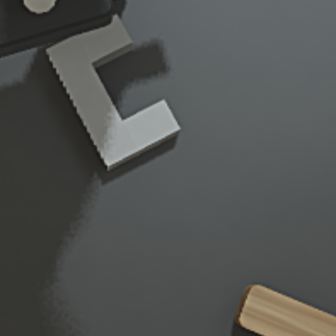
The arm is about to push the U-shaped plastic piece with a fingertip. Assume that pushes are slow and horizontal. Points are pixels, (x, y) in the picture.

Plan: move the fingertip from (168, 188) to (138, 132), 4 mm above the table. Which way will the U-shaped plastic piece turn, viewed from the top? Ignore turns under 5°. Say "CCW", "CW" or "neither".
neither
